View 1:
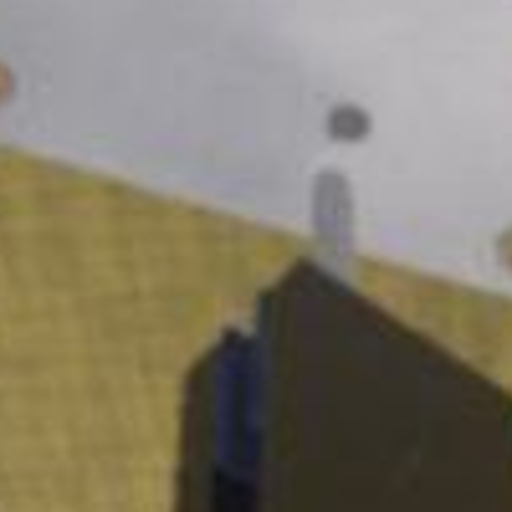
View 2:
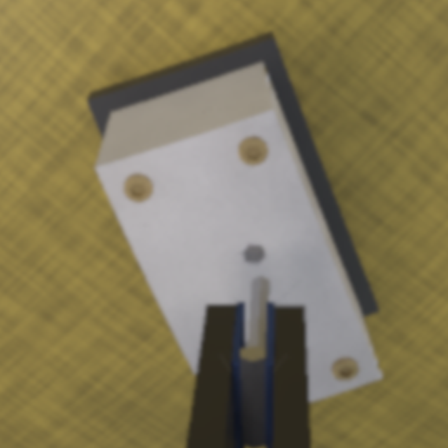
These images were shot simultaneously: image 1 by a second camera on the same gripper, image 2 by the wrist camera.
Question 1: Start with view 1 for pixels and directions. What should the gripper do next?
Swing the gripped component's rear end 2.0 degrees to the left and 4.6 degrees further from the camera, pivoting on its tip. Roll it 19.4 degrees anticlockwise, as seen from its rear end. Shift the gripped component 1 mm to the right. Then push it straight in.
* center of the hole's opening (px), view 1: (346, 126)
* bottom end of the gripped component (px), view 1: (331, 183)
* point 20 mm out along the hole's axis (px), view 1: (343, 276)
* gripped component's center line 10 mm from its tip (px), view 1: (334, 253)
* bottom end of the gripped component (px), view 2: (260, 283)
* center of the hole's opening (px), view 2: (253, 254)
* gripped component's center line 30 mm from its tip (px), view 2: (255, 395)
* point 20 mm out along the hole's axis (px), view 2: (261, 316)
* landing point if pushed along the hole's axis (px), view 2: (257, 259)
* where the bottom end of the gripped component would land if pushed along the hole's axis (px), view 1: (333, 125)
